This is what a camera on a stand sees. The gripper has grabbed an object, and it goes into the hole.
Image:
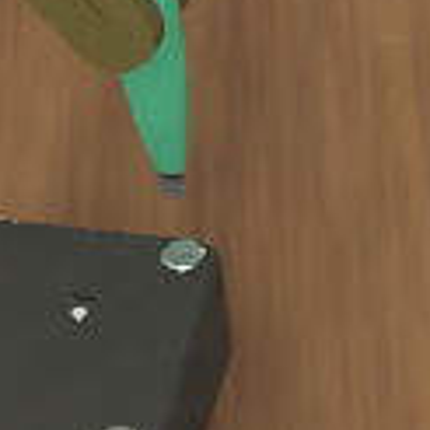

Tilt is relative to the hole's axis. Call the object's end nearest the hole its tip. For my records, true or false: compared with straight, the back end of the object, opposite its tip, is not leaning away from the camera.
False
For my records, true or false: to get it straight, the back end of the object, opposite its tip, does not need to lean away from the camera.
True
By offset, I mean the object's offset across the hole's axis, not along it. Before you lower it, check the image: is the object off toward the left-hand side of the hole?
No
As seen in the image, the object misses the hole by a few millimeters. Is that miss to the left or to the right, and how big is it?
To the right, 15.8 mm
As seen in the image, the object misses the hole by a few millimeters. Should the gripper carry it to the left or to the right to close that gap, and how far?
To the left, 15.8 mm
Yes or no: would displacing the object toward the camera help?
Yes
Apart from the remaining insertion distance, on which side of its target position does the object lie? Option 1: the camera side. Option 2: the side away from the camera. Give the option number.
2
